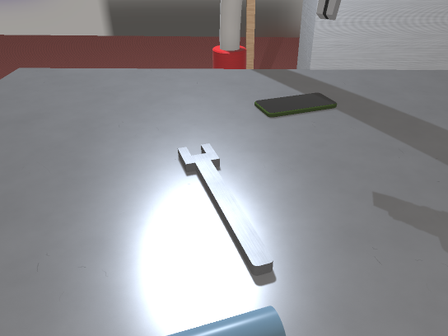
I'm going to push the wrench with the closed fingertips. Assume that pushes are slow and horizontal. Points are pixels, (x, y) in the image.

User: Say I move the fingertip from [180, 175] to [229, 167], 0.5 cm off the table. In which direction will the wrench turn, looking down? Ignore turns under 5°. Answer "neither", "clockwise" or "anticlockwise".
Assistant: clockwise
